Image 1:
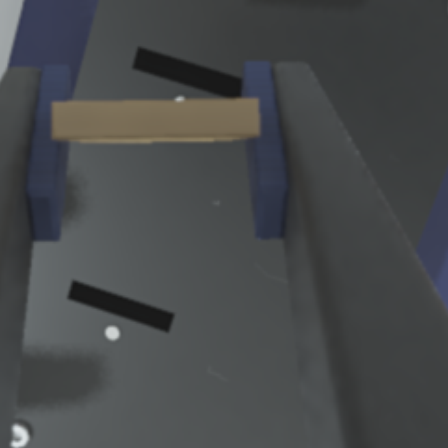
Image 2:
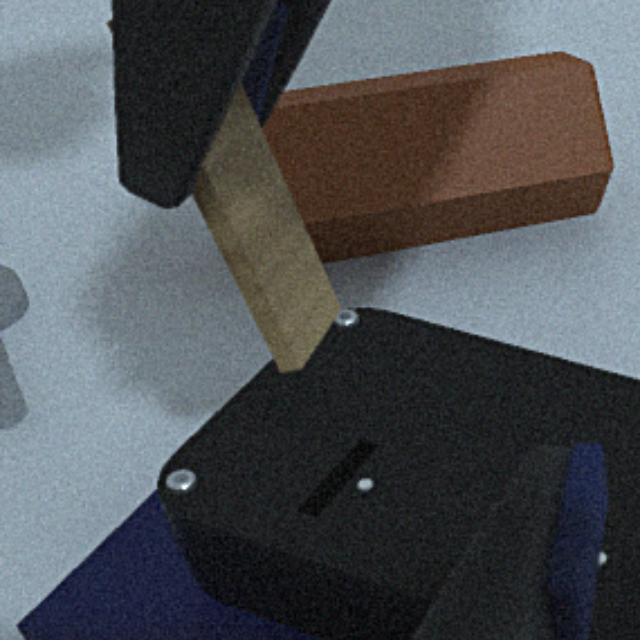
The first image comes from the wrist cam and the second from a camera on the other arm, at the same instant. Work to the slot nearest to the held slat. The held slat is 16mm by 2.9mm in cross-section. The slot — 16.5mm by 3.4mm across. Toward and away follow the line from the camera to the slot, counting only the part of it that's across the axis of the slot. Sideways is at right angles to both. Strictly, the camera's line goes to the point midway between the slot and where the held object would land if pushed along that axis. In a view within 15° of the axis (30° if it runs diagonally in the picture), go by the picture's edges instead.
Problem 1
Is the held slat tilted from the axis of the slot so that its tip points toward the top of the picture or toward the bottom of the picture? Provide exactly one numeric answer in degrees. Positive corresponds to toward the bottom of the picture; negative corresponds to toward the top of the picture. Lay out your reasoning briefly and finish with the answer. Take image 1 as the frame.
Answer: Tip at (158, 129)
30 mm back along its center line: (156, 123)
If it were straight, that would be at (110, 204)
The difference has a component of 80.2 px toward the top of the picture
At about 10.69 px/mm, that's 80.2 / 10.69 = 7.5 mm
Its tail end leans asin(7.5 / 30) = 14° that way, so its tip points toward the bottom of the picture
Answer: 14

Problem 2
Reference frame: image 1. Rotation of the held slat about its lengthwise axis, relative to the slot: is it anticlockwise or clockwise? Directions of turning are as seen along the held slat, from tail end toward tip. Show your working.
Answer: Across its tip, its midline runs from (91, 130) to (226, 128)
Matched to the slot, that would run from (94, 109) to (223, 149)
So it's rolled about 18° anticlockwise
Answer: Anticlockwise

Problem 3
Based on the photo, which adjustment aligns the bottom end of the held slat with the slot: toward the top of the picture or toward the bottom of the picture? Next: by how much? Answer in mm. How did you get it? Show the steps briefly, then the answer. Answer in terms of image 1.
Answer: Tip at (158, 129), slot at (189, 74)
Gap along the axis ≈ 25.8 mm
Pushed straight in, it lands at (185, 88)
Its miss has a component of 13.8 px toward the bottom of the picture
Scale that way ≈ 6.9 px/mm
Offset = 13.8 / 6.9 = 2.0 mm
Answer: Up, 2.0 mm

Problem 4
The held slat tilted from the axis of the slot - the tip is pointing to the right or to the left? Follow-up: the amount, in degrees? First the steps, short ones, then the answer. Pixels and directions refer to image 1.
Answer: Tip at (158, 129)
30 mm back along its center line: (156, 123)
If it were straight, that would be at (110, 204)
The difference has a component of 43.4 px to the right
At about 10.94 px/mm, that's 43.4 / 10.94 = 4.0 mm
Its tail end leans asin(4.0 / 30) = 8° that way, so its tip points to the left
Answer: Left, 8°
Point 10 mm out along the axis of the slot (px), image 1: (181, 87)
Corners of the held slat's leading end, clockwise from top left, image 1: (91, 118), (226, 116), (226, 140), (91, 142)
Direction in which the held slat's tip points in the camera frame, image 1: [0.04, 0.01, 1.00]
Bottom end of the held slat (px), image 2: (312, 340)
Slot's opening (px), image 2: (338, 477)
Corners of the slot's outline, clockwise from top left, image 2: (359, 439), (379, 445), (316, 517), (296, 511)
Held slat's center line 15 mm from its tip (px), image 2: (262, 234)
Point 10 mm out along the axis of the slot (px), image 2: (324, 426)
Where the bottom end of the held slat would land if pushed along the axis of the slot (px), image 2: (350, 481)

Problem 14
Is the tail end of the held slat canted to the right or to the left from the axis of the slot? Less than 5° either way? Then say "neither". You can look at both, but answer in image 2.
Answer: Left

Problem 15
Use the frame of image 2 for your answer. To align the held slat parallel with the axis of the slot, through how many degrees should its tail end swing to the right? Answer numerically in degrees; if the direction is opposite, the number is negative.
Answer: 9
